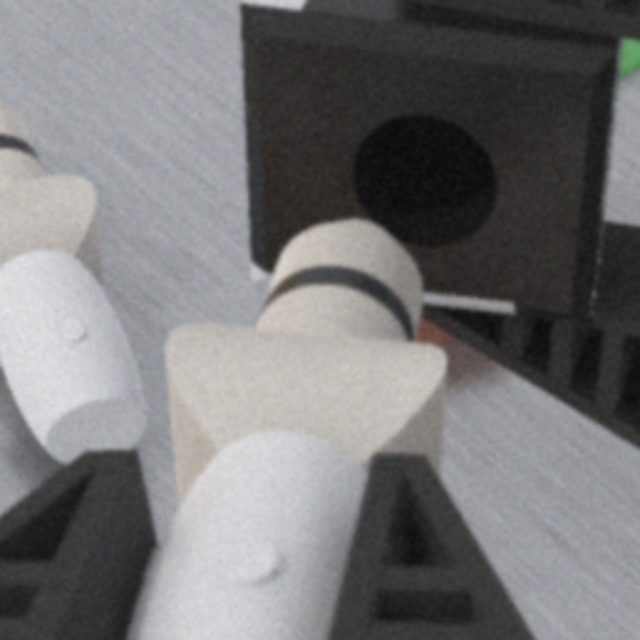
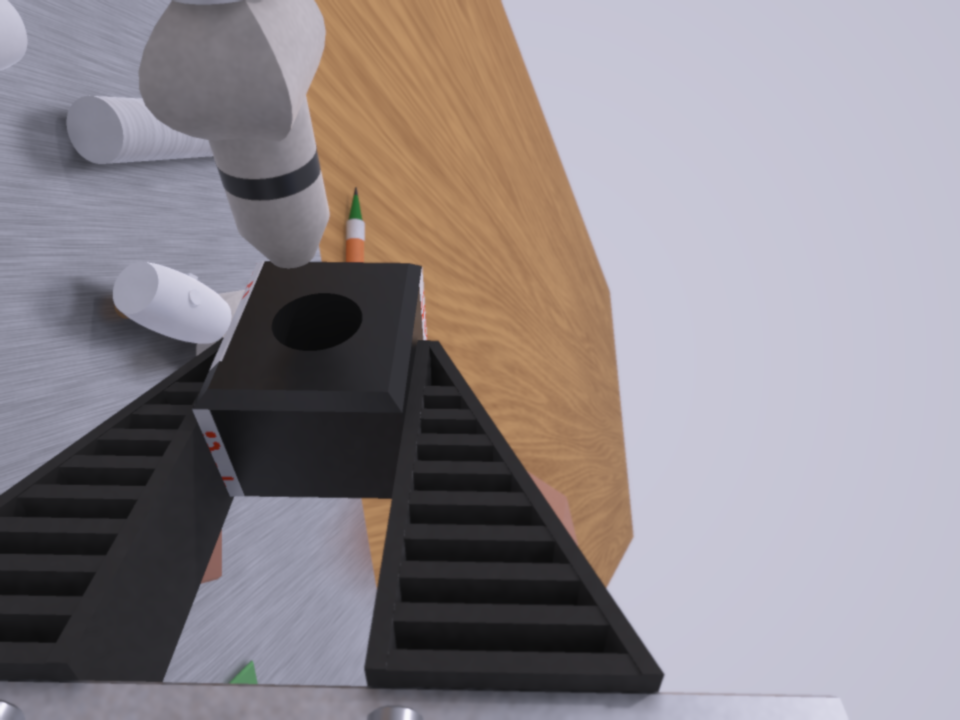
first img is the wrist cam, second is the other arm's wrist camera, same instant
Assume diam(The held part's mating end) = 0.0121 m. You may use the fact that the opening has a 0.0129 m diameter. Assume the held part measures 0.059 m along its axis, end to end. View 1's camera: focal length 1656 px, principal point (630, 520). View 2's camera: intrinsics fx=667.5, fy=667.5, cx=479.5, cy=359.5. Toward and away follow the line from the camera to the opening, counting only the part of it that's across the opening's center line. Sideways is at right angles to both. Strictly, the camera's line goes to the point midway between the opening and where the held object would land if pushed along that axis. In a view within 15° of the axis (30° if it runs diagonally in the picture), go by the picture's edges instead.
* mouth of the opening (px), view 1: (425, 182)
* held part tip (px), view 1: (359, 252)
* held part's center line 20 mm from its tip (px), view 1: (323, 384)
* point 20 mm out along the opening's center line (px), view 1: (386, 298)
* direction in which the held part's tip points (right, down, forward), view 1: [0.01, -0.63, 0.78]
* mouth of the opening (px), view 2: (317, 320)
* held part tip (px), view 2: (292, 254)
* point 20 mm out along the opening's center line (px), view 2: (290, 195)
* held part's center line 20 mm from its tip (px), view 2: (257, 117)
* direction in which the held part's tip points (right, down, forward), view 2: [0.01, 0.69, 0.73]
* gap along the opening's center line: 8.4 mm
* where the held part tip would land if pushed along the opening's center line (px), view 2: (303, 301)
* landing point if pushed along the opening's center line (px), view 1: (376, 206)
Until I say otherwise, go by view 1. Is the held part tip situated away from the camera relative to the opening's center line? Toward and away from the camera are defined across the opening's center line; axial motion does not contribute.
yes
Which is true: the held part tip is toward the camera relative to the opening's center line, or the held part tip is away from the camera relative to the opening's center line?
away
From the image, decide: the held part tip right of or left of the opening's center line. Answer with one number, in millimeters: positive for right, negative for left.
-3.3
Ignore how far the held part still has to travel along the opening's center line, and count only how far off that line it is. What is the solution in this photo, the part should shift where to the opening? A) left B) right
B
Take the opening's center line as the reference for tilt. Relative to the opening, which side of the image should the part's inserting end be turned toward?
Right
